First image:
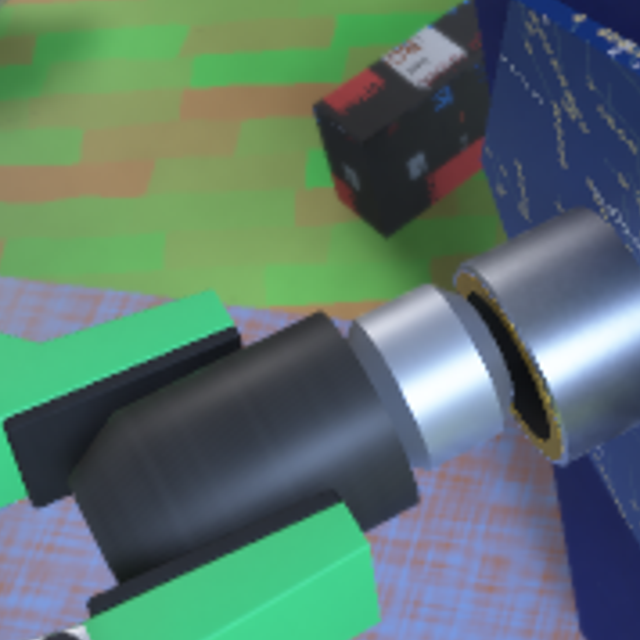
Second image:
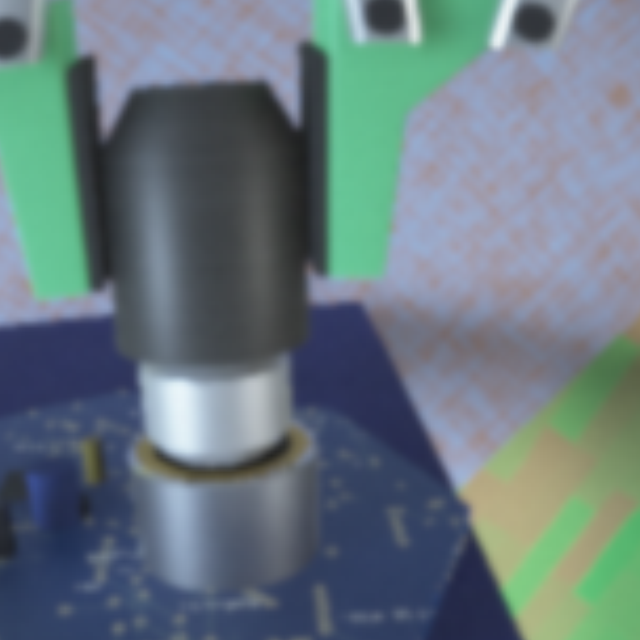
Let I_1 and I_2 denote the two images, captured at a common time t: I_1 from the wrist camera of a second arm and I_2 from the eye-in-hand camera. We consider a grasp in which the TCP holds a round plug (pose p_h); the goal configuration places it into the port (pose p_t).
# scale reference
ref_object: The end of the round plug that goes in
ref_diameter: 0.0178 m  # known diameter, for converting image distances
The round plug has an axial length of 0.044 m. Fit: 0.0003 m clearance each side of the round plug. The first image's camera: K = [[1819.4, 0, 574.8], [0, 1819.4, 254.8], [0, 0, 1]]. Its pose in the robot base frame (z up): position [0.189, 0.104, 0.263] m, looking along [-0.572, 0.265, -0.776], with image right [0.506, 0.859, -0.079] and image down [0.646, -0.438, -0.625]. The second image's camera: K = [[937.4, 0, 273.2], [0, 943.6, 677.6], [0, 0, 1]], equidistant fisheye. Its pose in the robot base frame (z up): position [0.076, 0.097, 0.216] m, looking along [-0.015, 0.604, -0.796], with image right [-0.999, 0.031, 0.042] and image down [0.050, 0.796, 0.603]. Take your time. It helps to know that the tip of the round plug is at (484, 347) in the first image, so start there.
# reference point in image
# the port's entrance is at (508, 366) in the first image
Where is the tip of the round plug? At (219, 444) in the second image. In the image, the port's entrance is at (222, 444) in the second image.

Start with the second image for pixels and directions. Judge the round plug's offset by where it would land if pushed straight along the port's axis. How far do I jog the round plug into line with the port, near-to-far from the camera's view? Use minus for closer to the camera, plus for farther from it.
+6 mm

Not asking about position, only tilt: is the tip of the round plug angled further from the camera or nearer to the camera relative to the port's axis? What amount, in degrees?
0°
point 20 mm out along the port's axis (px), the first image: (345, 451)
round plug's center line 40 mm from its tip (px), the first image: (138, 526)
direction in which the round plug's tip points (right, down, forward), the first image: [0.86, -0.44, 0.26]
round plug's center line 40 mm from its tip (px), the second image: (200, 119)
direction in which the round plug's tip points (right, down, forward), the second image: [0.03, 0.80, 0.60]
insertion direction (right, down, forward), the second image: [0.03, 0.80, 0.60]
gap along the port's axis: 2 mm
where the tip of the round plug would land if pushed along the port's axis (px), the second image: (220, 461)
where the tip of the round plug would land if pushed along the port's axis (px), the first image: (503, 337)

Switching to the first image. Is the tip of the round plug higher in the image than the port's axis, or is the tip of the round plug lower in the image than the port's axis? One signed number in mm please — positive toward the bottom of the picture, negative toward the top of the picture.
-3

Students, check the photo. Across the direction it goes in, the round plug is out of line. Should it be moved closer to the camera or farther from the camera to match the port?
Farther
